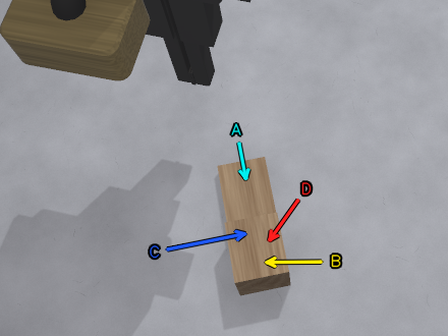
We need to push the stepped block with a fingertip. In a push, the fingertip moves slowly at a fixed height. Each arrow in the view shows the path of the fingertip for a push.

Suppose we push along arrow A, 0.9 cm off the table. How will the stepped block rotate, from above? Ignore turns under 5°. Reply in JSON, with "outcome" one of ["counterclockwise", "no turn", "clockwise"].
{"outcome": "no turn"}
